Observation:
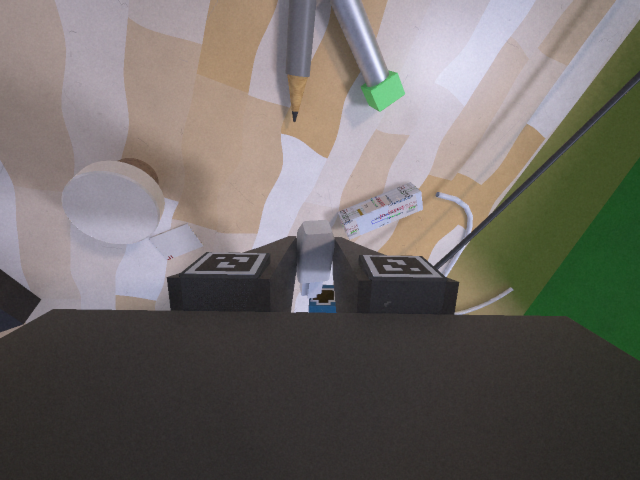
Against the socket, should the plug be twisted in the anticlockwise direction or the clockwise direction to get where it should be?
clockwise

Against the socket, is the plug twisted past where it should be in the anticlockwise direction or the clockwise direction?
anticlockwise

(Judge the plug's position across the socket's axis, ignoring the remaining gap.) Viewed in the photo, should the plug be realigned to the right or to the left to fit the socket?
Right

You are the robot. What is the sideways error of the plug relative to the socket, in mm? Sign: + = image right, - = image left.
-8 mm

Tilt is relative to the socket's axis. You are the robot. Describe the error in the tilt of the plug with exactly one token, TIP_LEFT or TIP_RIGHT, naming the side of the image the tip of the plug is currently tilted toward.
TIP_LEFT

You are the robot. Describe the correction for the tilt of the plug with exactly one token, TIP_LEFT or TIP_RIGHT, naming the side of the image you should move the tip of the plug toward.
TIP_RIGHT

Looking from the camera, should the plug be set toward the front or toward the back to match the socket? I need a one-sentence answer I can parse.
It should be set toward the front.
